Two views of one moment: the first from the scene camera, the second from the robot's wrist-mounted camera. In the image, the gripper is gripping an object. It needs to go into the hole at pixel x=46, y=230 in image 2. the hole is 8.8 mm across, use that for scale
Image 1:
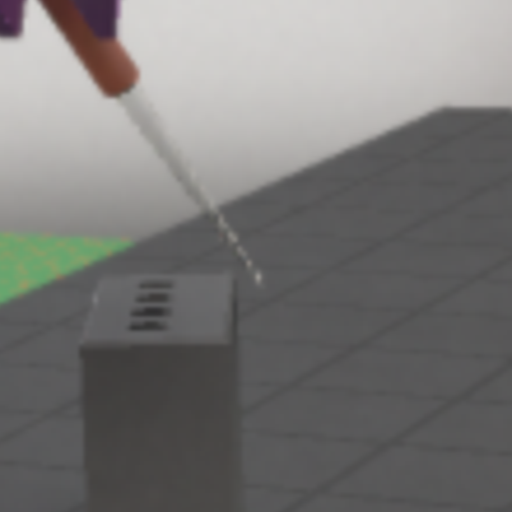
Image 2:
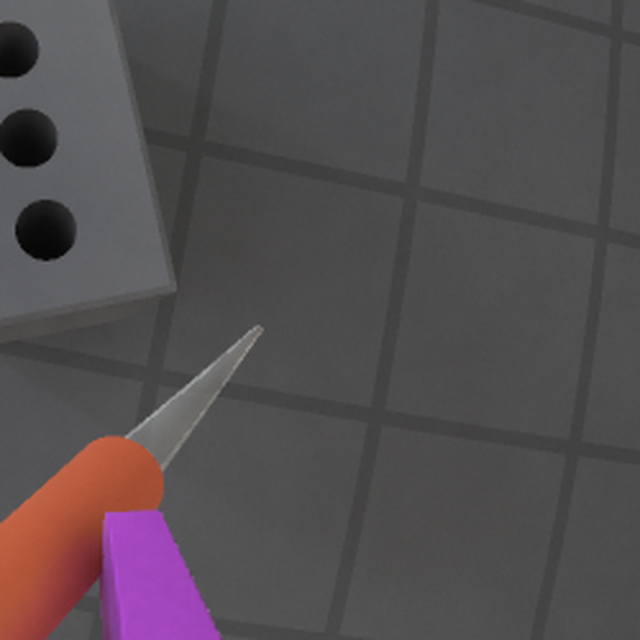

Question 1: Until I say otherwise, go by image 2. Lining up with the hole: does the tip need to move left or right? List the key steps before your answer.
Tip at [258, 329], hole at [46, 230]
Gap along the axis ≈ 11.9 mm
Pushed straight in, it lands at [239, 333]
Its miss has a component of 192.2 px right
Scale that way ≈ 7.01 px/mm
Offset = 192.2 / 7.01 = 27.4 mm
Answer: left

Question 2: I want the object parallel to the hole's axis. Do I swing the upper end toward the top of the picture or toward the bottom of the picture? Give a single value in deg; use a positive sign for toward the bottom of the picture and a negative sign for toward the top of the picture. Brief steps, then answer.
Tip at [258, 329]
50 mm back along its center line: [124, 474]
If it were straight, that would be at [382, 301]
The difference has a component of 166.8 px toward the bottom of the picture
At about 11.08 px/mm, that's 166.8 / 11.08 = 15.1 mm
Its upper end leans asin(15.1 / 50) = 18° that way, so its tip points toward the top of the picture
Answer: -18

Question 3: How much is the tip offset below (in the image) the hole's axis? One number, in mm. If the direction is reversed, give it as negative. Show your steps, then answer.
Tip at [258, 329], hole at [46, 230]
Gap along the axis ≈ 11.9 mm
Pushed straight in, it lands at [239, 333]
Its miss has a component of 105.5 px toward the bottom of the picture
Scale that way ≈ 7.04 px/mm
Offset = 105.5 / 7.04 = 15.0 mm
Answer: +15.0
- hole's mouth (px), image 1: [148, 326]
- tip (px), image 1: [263, 287]
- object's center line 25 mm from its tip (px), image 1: [195, 189]
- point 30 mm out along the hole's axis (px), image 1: [142, 182]
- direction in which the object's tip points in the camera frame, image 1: [0.55, 0.78, 0.30]
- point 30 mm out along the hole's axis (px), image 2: [56, 195]
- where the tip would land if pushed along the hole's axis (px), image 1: [264, 346]

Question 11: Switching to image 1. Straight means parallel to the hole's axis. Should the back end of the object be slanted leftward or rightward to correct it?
It should be slanted rightward.

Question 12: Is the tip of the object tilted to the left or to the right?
The tip is tilted to the right.

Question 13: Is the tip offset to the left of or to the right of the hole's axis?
right

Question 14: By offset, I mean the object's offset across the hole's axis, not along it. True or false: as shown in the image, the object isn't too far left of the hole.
True
